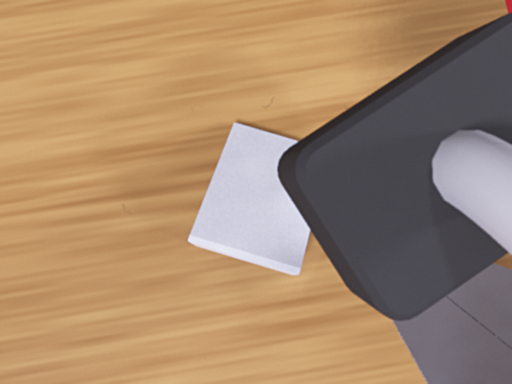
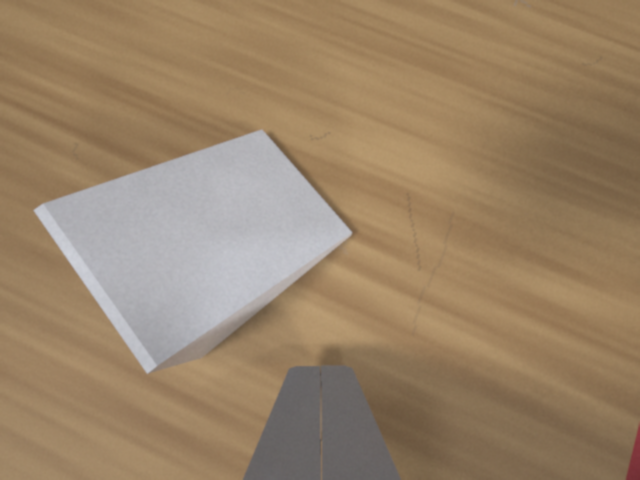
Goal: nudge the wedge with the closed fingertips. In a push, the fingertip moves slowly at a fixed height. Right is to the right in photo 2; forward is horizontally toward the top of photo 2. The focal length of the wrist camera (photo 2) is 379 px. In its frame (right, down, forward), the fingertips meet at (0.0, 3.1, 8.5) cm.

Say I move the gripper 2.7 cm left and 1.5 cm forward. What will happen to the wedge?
It slides, and turns clockwise by about 20° (seen from above).
